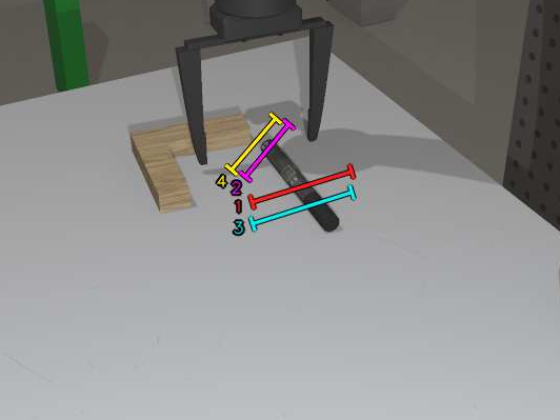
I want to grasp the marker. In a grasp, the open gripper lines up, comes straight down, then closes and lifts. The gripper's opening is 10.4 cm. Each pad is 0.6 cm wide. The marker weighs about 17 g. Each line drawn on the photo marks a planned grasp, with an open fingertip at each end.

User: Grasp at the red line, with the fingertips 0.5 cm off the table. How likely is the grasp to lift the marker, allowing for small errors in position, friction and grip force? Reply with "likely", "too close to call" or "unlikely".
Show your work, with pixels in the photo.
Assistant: Open fingertips: (252, 202) and (351, 171)
Way in: clear.
The fingers overlap it by 1.1 cm from their tips.
Width at the pads: 1.6 cm
Once gripped, the pads press on it head-on.
Weight: about 17 g
Center of mass: (297, 183), 0.4 cm horizontally from the middle of where it's gripped
The pads can hold that.
Answer: likely
